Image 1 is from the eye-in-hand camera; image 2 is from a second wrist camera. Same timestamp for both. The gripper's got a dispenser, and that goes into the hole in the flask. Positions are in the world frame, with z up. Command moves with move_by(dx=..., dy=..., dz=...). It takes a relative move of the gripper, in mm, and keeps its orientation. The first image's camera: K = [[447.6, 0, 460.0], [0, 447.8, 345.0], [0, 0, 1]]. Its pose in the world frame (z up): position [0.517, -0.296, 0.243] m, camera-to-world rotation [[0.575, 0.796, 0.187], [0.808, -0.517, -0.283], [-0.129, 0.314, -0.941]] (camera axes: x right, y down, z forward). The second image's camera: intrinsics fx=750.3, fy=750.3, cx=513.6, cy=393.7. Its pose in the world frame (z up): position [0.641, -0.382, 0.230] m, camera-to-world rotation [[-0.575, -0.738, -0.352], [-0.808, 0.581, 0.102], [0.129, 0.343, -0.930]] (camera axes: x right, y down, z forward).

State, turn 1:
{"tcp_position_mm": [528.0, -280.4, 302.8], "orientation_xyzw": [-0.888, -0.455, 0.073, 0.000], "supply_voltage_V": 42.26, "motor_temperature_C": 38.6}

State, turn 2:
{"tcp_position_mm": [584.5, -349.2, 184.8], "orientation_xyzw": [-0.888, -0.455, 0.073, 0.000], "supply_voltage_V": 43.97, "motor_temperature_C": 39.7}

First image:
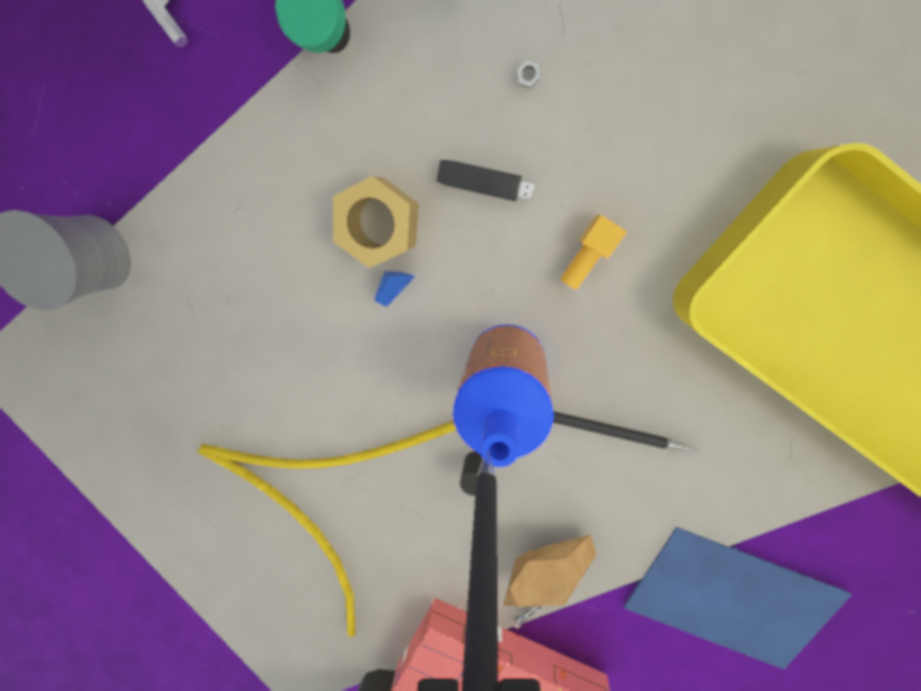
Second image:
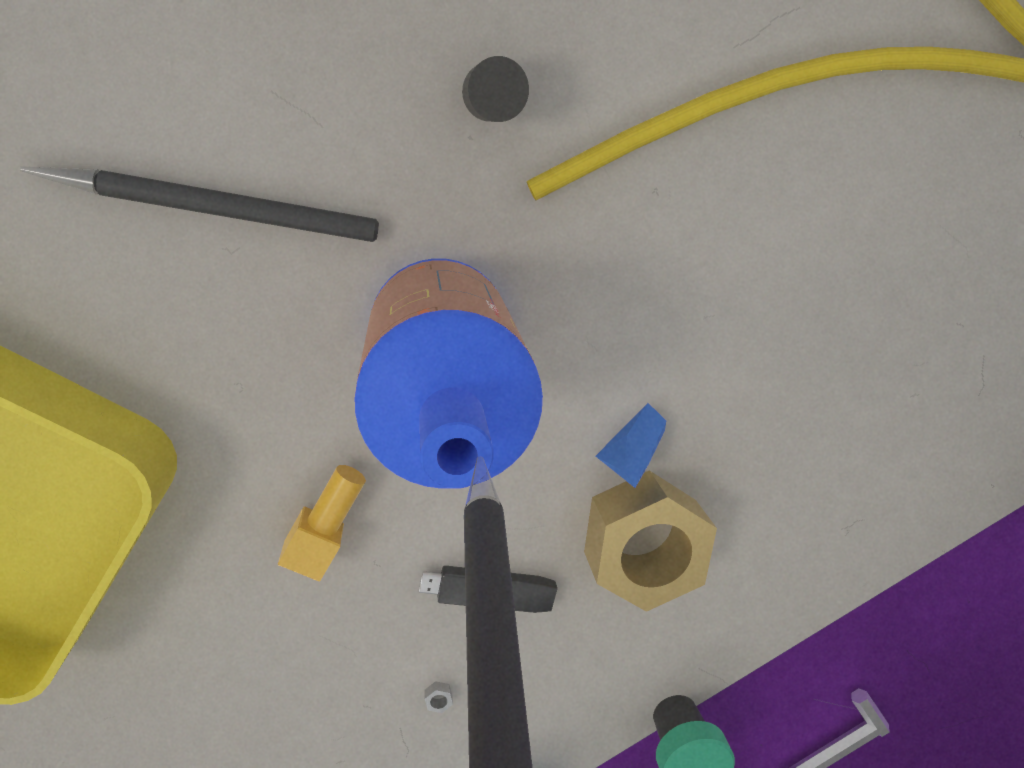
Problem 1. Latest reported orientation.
[-0.888, -0.455, 0.073, 0.000]

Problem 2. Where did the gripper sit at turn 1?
[528.0, -280.4, 302.8]

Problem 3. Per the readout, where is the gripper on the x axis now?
584.5 mm
